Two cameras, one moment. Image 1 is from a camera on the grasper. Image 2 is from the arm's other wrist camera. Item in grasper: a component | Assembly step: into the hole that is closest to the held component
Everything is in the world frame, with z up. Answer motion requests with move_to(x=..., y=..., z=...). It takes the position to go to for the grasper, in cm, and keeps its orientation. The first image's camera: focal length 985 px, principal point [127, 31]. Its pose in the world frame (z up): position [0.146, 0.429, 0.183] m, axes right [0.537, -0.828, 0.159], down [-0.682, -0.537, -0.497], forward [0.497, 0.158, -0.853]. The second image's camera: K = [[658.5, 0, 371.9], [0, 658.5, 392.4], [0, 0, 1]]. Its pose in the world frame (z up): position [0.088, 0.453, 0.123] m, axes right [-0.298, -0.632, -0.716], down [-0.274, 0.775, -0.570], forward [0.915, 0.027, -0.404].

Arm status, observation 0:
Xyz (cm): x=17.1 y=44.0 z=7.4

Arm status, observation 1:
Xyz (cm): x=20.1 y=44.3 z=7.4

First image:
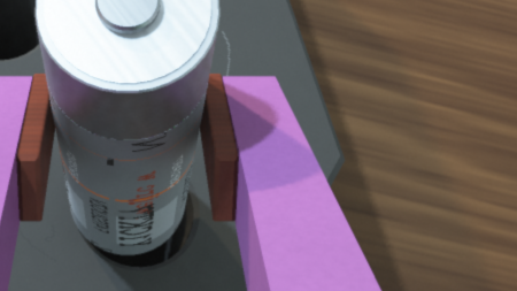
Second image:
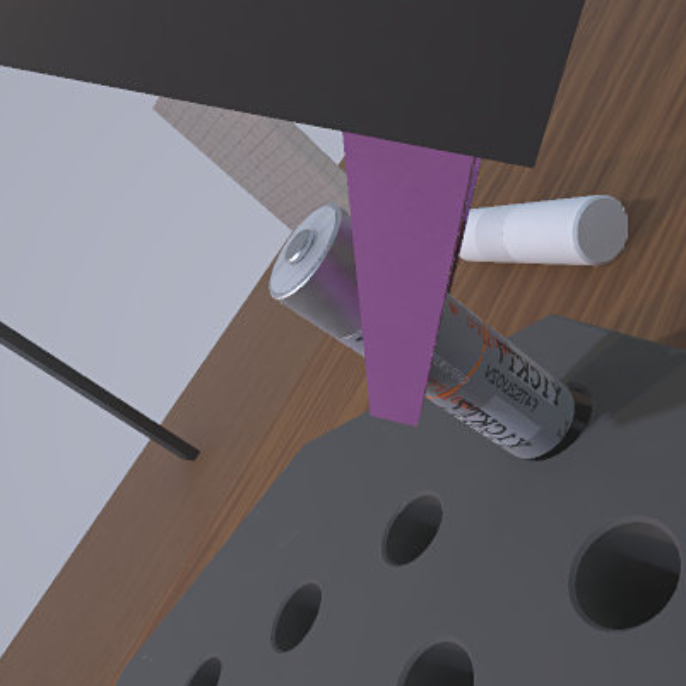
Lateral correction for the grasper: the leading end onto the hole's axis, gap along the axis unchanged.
move_to(x=20.2, y=44.1, z=7.4)
